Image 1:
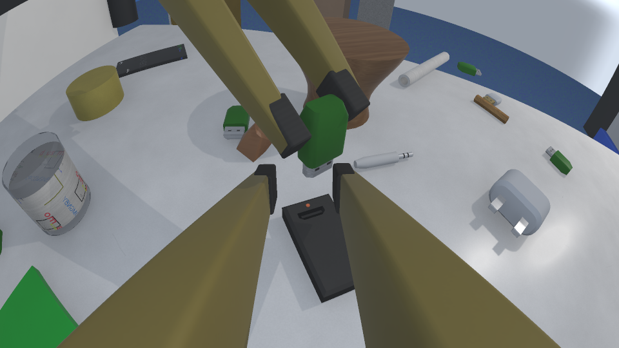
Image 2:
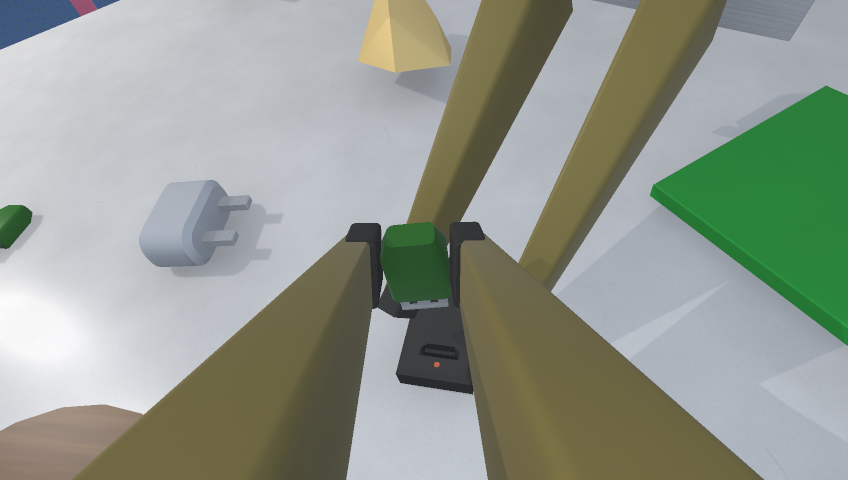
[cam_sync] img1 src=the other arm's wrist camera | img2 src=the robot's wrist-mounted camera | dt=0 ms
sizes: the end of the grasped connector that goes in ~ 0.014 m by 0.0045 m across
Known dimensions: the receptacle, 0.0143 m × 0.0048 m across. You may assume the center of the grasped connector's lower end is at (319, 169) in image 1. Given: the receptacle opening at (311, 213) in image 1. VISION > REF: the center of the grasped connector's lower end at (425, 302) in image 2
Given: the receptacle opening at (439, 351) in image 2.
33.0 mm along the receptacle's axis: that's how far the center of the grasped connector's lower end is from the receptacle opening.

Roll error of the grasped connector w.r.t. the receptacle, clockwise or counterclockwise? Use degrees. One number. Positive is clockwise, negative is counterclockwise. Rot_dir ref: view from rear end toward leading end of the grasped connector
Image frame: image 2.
-13

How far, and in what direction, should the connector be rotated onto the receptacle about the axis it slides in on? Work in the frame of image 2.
13 degrees clockwise

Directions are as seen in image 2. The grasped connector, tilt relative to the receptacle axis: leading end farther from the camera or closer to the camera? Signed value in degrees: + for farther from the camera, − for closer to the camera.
1

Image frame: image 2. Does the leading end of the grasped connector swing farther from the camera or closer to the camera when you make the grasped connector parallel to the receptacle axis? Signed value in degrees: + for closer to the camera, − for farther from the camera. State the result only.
1

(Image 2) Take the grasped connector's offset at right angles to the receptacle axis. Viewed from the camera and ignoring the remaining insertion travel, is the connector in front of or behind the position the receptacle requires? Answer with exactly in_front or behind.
behind

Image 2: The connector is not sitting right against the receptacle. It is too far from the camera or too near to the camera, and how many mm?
Too far from the camera, by 0.8 mm.

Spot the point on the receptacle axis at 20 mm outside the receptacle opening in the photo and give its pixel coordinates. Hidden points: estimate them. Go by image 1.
(315, 188)

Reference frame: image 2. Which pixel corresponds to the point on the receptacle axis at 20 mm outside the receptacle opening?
(431, 324)

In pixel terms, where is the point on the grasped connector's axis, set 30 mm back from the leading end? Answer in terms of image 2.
(411, 243)

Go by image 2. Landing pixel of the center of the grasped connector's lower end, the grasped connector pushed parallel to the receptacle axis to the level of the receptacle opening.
(439, 349)

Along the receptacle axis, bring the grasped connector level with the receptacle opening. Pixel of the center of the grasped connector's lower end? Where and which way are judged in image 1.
(313, 214)

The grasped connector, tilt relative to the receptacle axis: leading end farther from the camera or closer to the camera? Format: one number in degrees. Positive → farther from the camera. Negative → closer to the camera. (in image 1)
1
